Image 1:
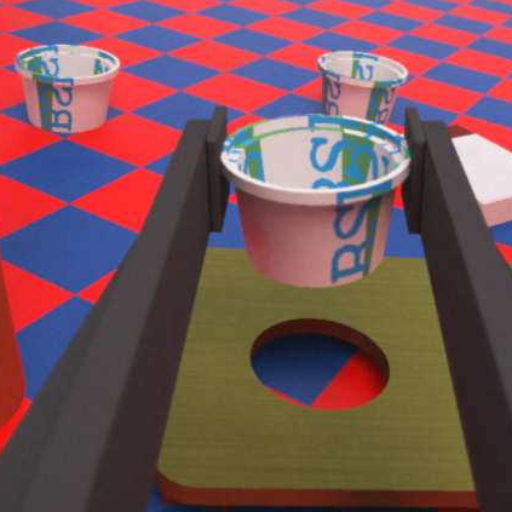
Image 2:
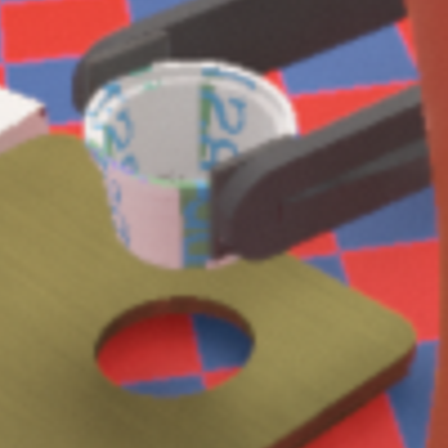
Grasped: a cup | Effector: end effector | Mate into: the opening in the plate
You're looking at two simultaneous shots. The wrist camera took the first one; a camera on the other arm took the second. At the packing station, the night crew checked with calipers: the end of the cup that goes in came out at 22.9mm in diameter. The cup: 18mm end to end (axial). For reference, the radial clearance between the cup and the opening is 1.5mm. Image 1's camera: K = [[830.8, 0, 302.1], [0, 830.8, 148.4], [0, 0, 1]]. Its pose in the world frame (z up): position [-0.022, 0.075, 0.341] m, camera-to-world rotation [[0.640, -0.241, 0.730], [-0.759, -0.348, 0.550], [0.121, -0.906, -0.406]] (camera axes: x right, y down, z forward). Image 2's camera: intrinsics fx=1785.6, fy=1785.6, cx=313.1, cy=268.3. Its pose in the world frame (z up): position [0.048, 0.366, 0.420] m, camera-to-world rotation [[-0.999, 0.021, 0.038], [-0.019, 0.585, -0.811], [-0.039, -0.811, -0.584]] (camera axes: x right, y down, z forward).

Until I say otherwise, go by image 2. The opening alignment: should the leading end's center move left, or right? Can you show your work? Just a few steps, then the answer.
Leading end at (191, 220), opening at (174, 344)
Gap along the axis ≈ 24.9 mm
Pushed straight in, it lands at (203, 349)
Its miss has a component of 28.1 px right
Scale that way ≈ 6.29 px/mm
Offset = 28.1 / 6.29 = 4.5 mm
Answer: Left

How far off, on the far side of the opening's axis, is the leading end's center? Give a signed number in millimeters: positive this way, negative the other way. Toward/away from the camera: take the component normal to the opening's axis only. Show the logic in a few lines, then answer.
Image 2: leading end at (191, 220), opening at (174, 344)
Image 1: leading end at (314, 249), opening at (320, 360)
Let g be the gap along the axis, d the offset away from image 2's camera, and s the offset to the right in image 2
s ≈ 4.5 mm
In image 2 it looks 18.4 mm out along the axis: 0.79 g + 0.61 d - 0.01 s = 18.4
In image 1 it looks -3.8 mm across the axis (right is positive): 0.9 d - 0.43 s = -3.8
Solving: g = 24.9 mm, d = -2.1 mm
Answer: -2.1

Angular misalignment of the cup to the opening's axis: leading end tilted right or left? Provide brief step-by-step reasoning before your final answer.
Leading end at (191, 220)
10 mm back along its center line: (190, 167)
If it were straight, that would be at (185, 164)
The difference has a component of 4.5 px right
At about 6.8 px/mm, that's 4.5 / 6.8 = 0.7 mm
Its upper end leans asin(0.7 / 10) = 4° that way, so its leading end points left
Answer: Left

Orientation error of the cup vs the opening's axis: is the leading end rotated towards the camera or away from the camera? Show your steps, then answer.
If it were straight, the cup would be seen about 56° from end-on
It's seen about 50° from end-on
Its upper end leans 56 - 50 = 6° towards the camera, so its leading end points away from the camera
Answer: Away
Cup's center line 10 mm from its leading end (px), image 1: (315, 196)
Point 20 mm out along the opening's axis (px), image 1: (335, 268)
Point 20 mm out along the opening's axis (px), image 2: (163, 241)
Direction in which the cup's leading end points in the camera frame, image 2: [-0.04, 0.75, 0.66]
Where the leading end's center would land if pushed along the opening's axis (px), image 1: (297, 367)

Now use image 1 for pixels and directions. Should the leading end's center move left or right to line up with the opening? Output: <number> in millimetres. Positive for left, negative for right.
-3.9

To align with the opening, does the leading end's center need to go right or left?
Right
